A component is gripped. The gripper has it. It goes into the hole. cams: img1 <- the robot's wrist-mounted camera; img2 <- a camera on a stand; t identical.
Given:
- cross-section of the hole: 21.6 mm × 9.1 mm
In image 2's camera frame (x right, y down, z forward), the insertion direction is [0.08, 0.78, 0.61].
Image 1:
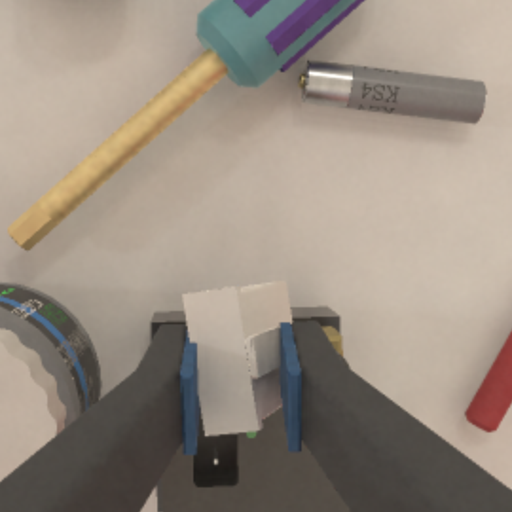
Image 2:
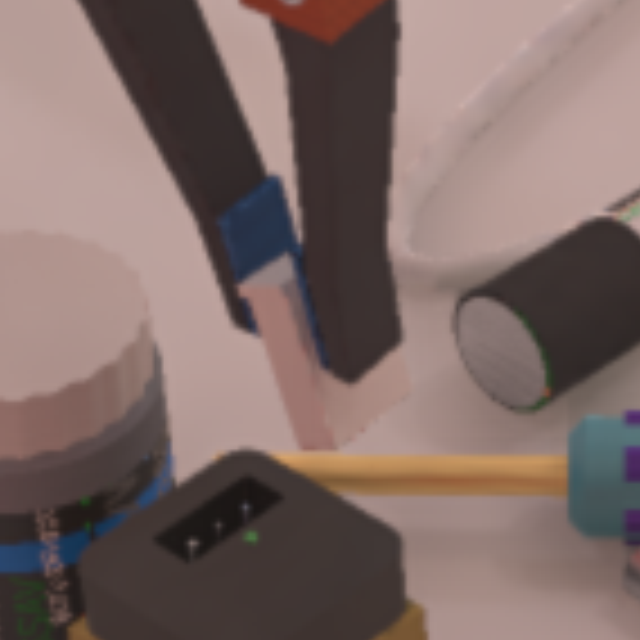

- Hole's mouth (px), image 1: (215, 434)
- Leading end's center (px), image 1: (273, 339)
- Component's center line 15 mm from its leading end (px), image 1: (248, 350)
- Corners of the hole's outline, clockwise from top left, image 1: (190, 382), (236, 380), (239, 485), (194, 487)
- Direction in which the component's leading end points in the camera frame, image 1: [0.31, -0.09, 0.95]
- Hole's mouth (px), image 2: (218, 518)
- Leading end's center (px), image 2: (356, 419)
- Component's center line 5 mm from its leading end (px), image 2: (347, 391)
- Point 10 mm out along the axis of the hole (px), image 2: (214, 470)
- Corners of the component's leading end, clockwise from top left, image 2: (296, 450), (375, 389), (416, 390), (337, 452)
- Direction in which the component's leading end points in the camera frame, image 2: [0.31, 0.89, 0.34]
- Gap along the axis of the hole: 13.2 mm
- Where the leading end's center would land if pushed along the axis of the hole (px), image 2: (360, 483)
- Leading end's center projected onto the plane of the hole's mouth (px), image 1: (267, 329)

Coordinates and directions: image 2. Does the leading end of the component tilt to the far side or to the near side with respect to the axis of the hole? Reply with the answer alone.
Near side

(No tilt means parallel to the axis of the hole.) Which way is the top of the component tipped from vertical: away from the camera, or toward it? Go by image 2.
away

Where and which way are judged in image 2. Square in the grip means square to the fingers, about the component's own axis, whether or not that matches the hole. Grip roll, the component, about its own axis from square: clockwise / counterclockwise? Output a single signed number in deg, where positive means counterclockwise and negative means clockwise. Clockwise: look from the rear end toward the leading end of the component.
8.3

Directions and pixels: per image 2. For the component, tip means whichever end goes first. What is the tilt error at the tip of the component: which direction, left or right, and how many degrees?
Right, 13.2°

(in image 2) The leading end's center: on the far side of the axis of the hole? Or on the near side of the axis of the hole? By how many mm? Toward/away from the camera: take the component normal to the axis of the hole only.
5.9 mm to the far side

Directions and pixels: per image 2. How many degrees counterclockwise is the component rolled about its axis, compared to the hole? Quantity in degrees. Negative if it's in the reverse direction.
8.2

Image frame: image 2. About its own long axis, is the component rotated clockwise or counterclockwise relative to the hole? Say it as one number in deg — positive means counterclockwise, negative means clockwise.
8.2

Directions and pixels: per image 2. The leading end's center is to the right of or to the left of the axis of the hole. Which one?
Right

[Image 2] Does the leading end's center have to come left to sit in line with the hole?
Yes
